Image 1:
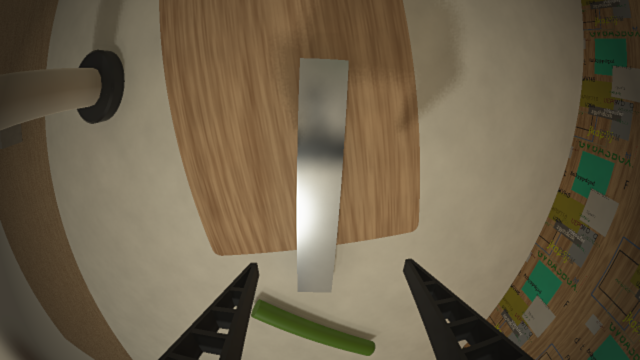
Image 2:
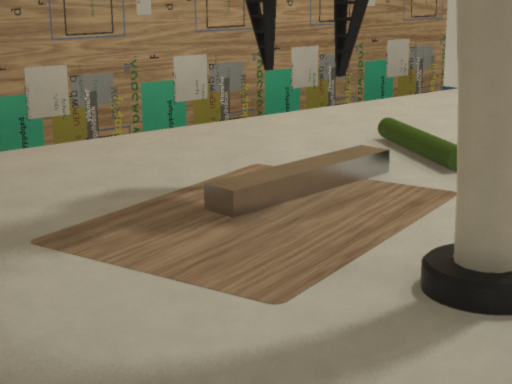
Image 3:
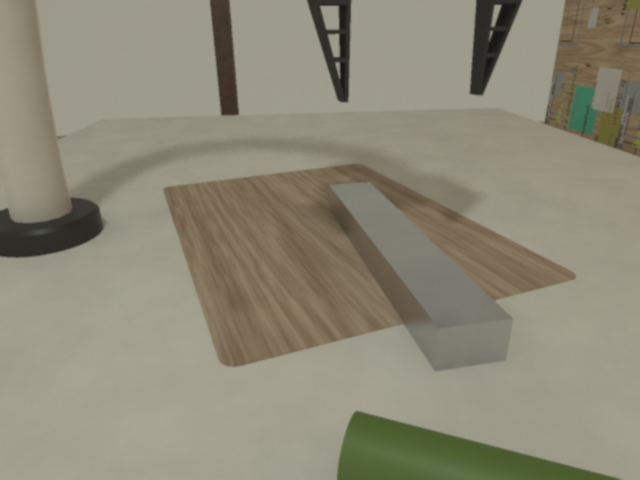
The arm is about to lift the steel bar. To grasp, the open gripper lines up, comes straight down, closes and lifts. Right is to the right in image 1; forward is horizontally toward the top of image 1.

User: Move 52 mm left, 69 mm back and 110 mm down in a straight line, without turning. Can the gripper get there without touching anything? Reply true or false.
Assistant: false
